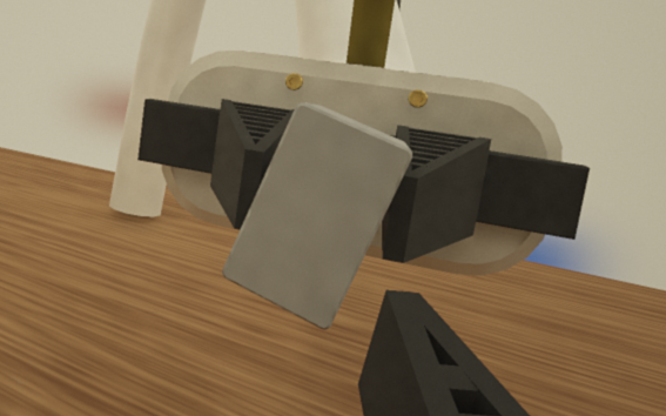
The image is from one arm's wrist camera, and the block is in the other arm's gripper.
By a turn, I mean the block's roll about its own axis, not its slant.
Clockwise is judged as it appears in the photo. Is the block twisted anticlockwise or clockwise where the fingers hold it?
clockwise
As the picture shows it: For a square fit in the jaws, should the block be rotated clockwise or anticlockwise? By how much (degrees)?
anticlockwise, 15 deg
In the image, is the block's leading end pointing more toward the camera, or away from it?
toward
